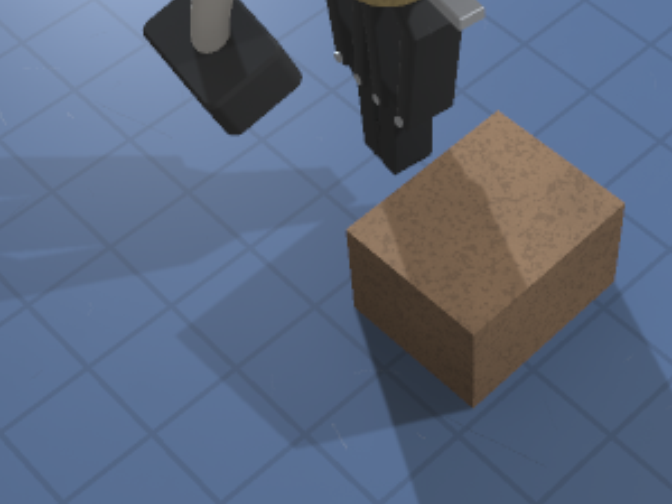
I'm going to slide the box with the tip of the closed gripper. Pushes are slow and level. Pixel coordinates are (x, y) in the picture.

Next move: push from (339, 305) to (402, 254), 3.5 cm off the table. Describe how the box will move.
It slides, and turns clockwise by about 15° (seen from above).
